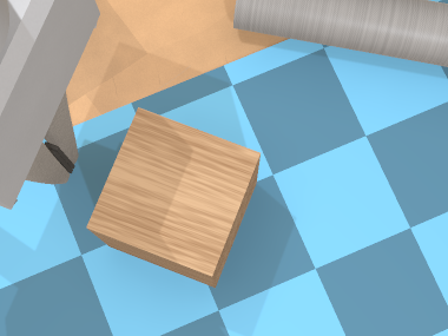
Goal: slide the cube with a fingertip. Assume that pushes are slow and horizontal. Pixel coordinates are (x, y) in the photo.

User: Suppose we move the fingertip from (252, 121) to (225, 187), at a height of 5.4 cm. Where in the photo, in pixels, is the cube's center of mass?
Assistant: (179, 203)

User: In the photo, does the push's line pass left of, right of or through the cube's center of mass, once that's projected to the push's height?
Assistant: Right of it

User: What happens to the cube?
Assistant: It slides, and turns clockwise by about 25° (seen from above).
